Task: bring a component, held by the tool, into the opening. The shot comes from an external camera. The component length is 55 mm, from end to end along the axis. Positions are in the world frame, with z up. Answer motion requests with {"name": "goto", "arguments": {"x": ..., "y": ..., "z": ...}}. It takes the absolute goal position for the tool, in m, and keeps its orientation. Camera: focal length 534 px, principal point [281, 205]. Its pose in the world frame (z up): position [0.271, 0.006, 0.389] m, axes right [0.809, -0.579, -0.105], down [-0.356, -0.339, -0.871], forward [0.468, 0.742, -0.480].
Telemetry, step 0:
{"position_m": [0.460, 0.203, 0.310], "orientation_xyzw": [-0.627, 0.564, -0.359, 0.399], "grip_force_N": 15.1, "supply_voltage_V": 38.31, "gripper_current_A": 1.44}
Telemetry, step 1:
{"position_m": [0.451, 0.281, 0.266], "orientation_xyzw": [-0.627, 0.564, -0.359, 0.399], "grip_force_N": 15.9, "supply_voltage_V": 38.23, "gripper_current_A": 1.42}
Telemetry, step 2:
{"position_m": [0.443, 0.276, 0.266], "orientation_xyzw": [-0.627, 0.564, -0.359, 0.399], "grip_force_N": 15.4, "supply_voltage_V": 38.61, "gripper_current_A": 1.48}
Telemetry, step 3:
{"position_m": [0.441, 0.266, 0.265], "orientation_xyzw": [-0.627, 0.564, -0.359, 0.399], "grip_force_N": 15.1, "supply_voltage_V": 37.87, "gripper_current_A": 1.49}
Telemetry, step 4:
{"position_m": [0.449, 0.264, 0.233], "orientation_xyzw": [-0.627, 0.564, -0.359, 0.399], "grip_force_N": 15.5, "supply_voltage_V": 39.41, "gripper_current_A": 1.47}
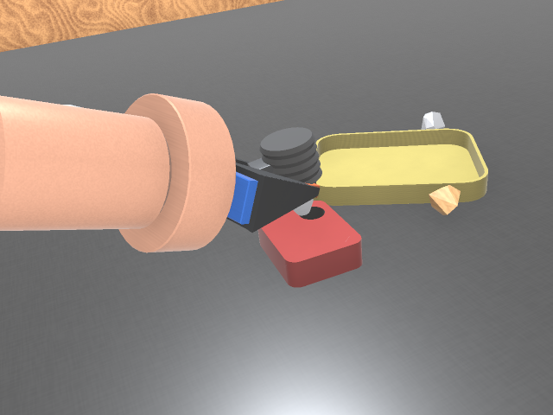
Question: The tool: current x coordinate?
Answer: 0.449

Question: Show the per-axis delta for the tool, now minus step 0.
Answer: [-0.011, 0.061, -0.077]

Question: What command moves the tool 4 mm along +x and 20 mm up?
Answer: {"name": "goto", "arguments": {"x": 0.453, "y": 0.264, "z": 0.253}}
